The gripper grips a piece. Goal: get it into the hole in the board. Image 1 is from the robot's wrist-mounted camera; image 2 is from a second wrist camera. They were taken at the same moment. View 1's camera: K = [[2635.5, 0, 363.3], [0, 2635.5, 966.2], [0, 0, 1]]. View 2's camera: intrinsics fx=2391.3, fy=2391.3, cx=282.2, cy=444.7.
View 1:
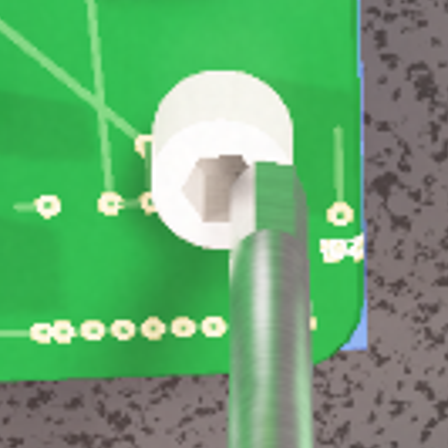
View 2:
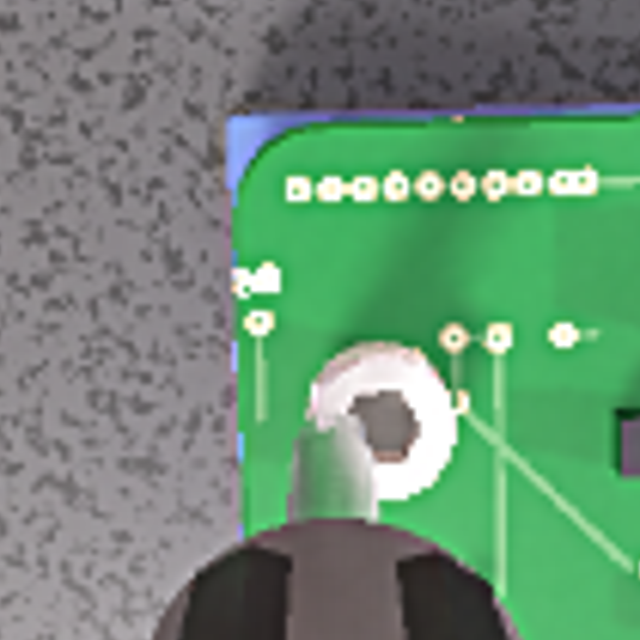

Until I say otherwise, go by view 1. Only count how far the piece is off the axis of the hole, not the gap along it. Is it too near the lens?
Yes
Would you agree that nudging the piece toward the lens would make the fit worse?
Yes
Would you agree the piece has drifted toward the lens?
Yes
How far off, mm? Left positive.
-3.4 mm
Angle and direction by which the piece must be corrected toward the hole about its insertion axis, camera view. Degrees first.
11° counterclockwise
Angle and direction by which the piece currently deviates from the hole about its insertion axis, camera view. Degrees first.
11° clockwise
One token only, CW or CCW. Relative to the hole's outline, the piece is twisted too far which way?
CW
